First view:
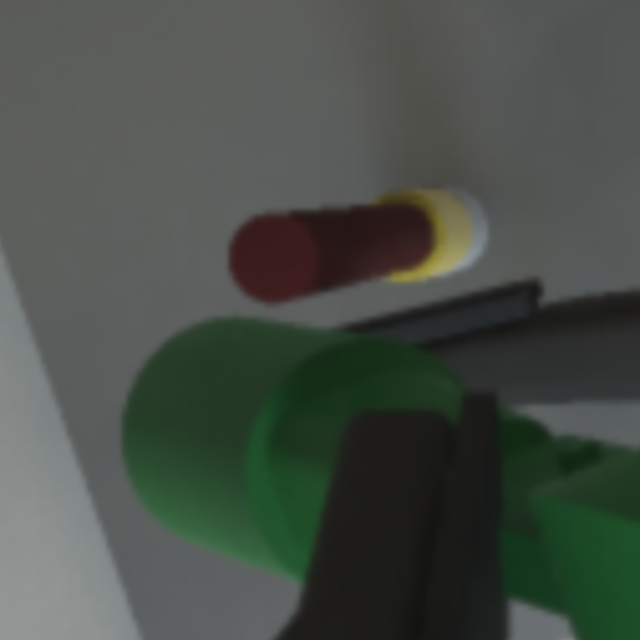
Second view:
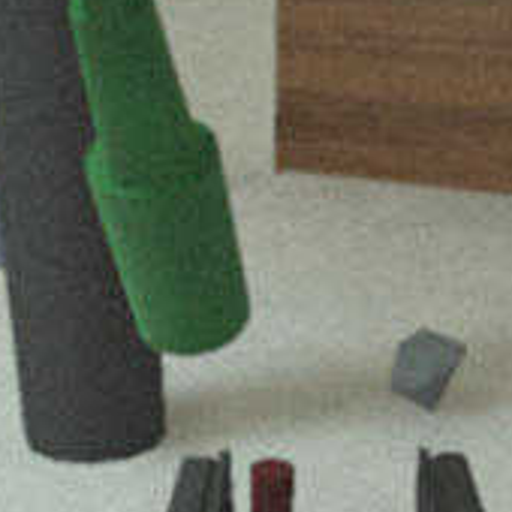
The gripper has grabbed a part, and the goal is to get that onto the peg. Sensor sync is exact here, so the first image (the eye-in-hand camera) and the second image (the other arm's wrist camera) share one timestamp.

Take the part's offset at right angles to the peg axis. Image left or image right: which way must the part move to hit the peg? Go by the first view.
Image left

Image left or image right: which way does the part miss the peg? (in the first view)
Image right

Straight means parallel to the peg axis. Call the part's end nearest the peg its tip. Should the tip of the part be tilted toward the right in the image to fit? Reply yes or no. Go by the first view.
yes

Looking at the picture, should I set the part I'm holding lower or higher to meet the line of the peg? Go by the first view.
higher

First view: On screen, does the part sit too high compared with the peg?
No
